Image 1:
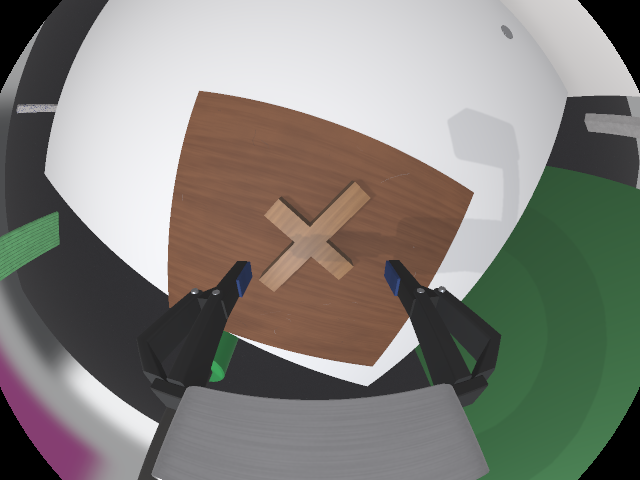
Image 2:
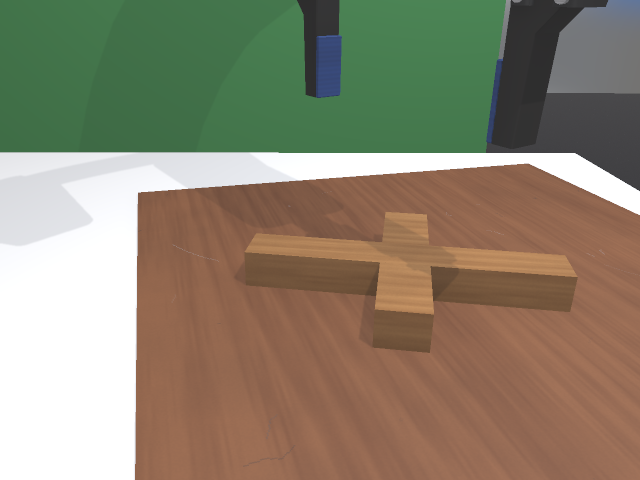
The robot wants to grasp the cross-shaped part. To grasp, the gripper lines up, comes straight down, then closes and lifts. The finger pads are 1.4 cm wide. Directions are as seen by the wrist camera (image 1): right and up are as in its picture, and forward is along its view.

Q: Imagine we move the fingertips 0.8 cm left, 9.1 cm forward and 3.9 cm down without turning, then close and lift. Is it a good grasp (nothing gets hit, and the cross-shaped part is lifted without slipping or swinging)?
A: No.
